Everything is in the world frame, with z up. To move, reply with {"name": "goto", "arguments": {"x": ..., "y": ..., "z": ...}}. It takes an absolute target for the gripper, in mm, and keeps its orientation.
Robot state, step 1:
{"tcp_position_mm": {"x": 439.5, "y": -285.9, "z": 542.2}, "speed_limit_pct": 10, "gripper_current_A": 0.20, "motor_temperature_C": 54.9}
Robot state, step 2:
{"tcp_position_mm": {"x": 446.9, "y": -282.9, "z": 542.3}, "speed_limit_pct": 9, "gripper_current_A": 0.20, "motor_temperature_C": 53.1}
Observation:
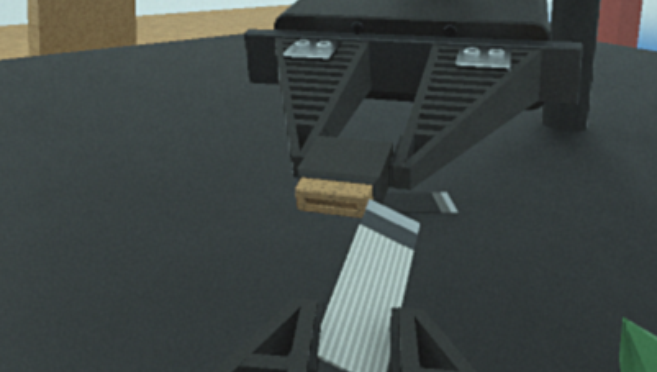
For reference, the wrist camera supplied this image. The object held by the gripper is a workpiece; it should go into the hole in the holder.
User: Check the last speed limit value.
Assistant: 9%
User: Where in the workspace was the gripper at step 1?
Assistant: {"x": 439.5, "y": -285.9, "z": 542.2}
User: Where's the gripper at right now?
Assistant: {"x": 446.9, "y": -282.9, "z": 542.3}
